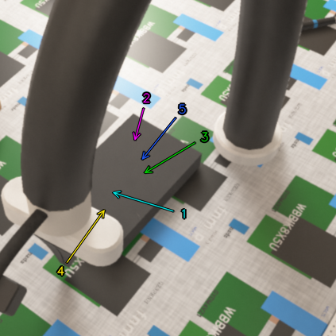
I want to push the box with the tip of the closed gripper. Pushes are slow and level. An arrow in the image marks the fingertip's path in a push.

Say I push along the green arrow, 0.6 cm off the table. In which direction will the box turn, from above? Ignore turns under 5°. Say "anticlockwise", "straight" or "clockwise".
straight
